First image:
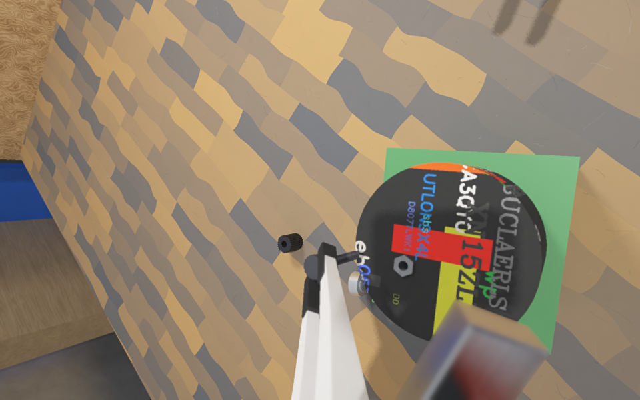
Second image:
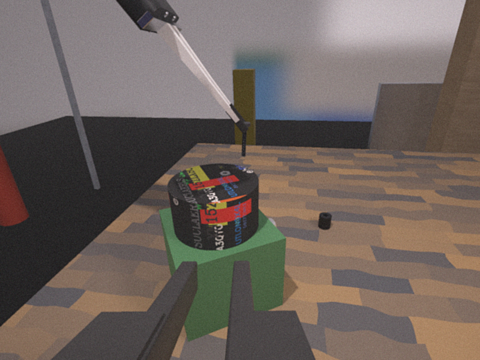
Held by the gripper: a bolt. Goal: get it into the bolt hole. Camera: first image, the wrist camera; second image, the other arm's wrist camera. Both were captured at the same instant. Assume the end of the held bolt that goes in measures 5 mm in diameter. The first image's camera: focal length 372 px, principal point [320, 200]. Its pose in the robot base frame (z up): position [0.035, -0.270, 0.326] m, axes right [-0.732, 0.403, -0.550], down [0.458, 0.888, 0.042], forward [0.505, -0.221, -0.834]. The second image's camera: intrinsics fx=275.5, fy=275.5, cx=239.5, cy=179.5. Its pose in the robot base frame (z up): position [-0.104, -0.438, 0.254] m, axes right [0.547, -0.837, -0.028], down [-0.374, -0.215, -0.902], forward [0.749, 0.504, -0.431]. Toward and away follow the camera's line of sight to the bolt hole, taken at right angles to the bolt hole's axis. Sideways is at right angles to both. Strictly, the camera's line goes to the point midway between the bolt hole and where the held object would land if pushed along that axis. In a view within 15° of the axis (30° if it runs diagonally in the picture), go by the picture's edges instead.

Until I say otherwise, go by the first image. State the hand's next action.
Tilt the bolt's tail end 4° nearer to the camera, pivoting on its leading end. Move the bolt 15.7 mm toward the bottom of the picture and 14.8 mm nearer to the camera. Then slide it straight in.
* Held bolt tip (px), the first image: [355, 254]
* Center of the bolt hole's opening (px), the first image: [403, 265]
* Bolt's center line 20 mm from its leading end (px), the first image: [334, 261]
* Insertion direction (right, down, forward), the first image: [0.55, -0.04, 0.83]
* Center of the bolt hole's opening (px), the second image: [225, 173]
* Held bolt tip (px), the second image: [243, 156]
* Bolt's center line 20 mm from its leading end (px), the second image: [244, 138]
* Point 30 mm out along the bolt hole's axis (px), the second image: [223, 147]
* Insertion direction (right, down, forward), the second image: [0.03, 0.90, 0.43]
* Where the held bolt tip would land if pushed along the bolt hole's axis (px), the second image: [243, 171]
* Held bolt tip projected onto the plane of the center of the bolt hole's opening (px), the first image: [370, 249]

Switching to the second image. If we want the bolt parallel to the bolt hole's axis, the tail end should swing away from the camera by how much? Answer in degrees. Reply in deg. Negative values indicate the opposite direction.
-2
